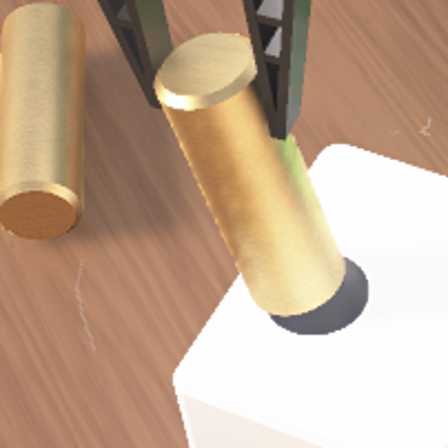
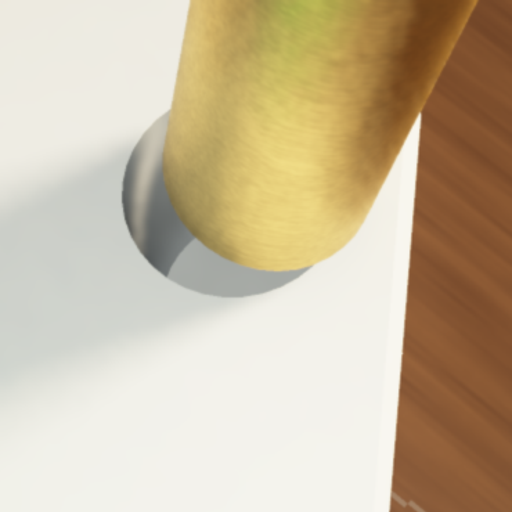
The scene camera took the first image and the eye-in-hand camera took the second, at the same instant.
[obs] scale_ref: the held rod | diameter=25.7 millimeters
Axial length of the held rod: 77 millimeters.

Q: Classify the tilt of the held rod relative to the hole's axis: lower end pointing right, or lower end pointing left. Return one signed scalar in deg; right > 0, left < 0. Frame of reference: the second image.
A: -12
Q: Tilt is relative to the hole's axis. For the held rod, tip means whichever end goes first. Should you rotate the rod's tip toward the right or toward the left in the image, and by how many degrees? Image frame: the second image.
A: Toward the right, 12°
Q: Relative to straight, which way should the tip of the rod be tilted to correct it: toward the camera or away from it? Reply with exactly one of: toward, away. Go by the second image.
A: toward
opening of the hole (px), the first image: [316, 293]
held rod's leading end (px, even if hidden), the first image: [299, 282]
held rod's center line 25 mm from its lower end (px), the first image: [270, 216]
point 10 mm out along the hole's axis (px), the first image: [312, 269]
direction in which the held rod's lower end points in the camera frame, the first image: [0.23, 0.69, 0.69]
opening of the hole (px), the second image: [234, 191]
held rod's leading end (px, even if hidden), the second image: [267, 177]
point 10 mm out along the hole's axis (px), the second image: [227, 154]
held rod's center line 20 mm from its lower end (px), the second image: [294, 97]
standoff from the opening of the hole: 0.003 m
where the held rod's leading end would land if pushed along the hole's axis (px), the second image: [269, 188]
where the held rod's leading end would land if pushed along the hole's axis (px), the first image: [300, 290]
